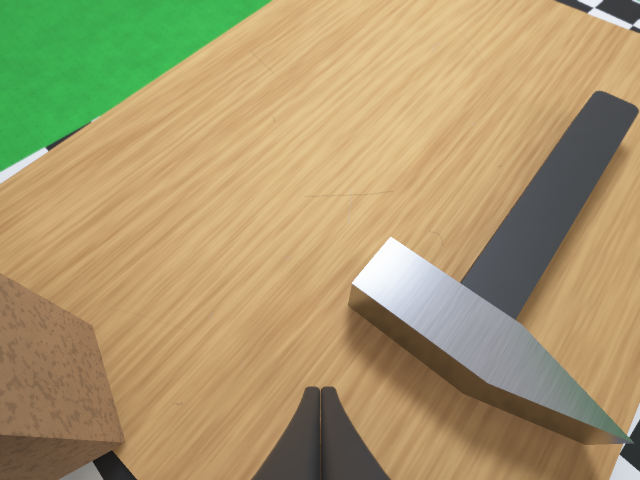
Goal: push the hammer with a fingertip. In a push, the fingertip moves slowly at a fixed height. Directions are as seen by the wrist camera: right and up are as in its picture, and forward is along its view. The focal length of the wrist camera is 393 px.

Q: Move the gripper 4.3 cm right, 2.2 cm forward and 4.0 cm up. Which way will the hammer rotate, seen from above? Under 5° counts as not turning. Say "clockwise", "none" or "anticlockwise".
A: clockwise

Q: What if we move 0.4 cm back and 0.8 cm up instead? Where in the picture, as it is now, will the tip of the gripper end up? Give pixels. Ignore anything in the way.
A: (320, 383)

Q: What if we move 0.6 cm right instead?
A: (337, 400)
